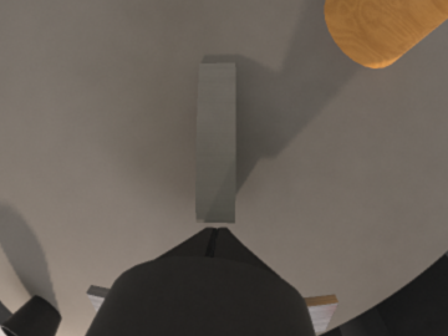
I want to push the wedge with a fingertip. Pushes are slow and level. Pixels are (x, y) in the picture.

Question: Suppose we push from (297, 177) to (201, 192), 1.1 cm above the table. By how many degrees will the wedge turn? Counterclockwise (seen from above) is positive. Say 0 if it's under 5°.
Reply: -39
